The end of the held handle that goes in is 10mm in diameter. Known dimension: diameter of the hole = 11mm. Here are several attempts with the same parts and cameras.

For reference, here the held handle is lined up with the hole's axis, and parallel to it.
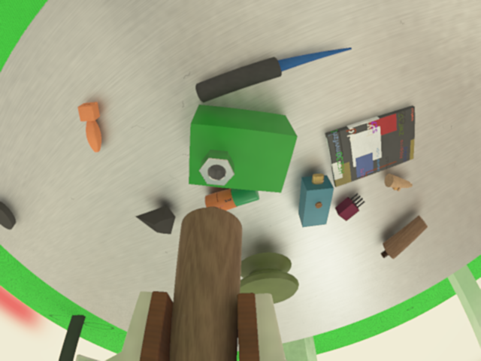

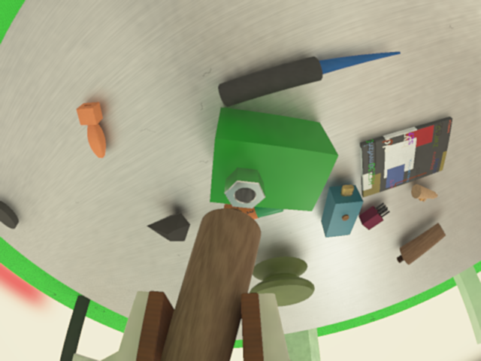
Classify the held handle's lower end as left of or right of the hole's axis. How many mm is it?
Left, 5.1 mm

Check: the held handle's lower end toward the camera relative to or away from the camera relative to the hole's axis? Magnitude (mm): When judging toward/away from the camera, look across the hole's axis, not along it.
Away, 0.8 mm

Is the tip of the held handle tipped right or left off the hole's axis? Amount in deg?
Right, 9°
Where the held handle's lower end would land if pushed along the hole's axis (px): x=235, y=196

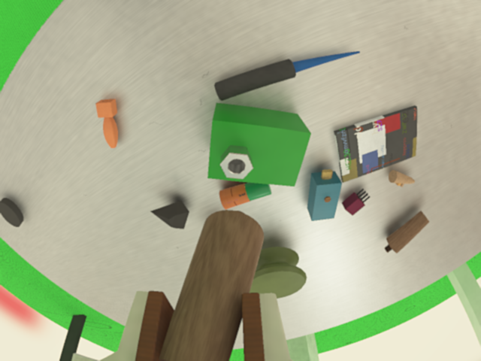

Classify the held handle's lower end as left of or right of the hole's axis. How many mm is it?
0.0 mm

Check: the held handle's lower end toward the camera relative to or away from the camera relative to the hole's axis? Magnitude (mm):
Away, 0.1 mm

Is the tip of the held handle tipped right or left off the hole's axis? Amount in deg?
Right, 12°
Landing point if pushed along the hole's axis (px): x=236, y=166

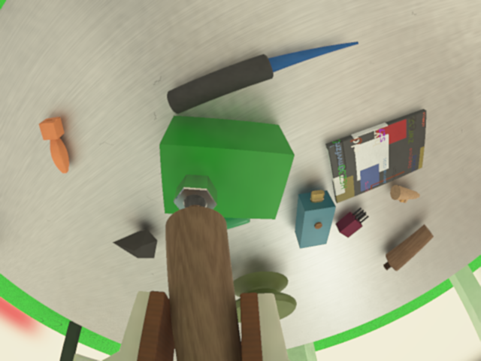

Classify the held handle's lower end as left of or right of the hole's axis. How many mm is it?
Right, 0.4 mm

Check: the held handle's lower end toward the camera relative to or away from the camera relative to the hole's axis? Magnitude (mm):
Away, 2.0 mm

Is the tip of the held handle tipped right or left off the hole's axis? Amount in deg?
Left, 7°
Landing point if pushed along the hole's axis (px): x=195, y=206

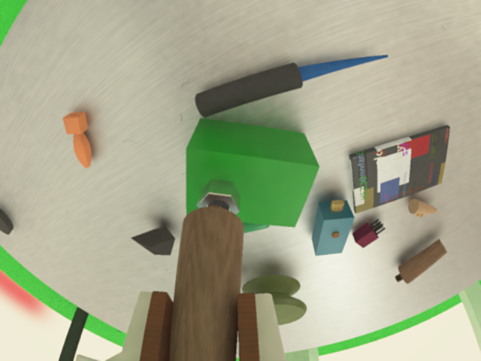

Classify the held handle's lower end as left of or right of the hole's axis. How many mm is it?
Left, 1.4 mm

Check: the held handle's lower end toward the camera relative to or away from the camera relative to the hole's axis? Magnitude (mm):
Toward, 0.3 mm

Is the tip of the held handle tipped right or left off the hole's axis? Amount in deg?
Left, 2°
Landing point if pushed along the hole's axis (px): x=215, y=207
